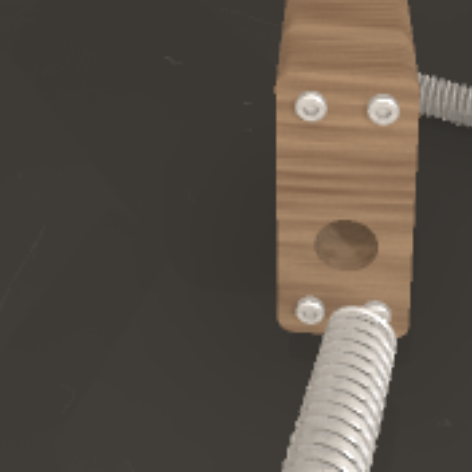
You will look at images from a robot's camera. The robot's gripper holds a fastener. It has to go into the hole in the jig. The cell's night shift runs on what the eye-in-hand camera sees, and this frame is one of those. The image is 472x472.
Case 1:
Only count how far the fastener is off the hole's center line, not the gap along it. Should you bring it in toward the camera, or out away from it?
Out away from it
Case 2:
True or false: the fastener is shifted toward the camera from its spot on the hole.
True
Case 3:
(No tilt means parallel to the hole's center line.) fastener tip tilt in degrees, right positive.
13
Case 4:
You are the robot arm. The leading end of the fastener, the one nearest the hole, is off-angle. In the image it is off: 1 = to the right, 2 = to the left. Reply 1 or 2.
1
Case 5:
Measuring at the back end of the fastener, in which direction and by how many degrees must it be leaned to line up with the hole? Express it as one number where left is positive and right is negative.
-13°
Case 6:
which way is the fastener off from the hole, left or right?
right
